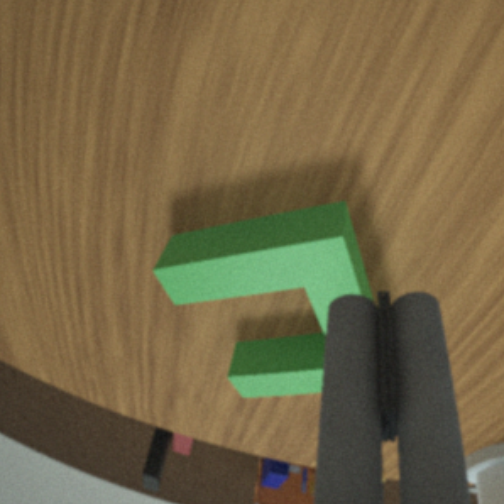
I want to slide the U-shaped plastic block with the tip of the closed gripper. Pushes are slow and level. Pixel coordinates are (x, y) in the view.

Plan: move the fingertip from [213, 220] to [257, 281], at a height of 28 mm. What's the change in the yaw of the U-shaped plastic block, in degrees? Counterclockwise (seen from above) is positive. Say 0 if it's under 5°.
0

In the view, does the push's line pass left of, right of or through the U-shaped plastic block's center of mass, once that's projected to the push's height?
Through it

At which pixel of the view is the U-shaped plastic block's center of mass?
[299, 315]

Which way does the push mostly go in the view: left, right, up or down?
down
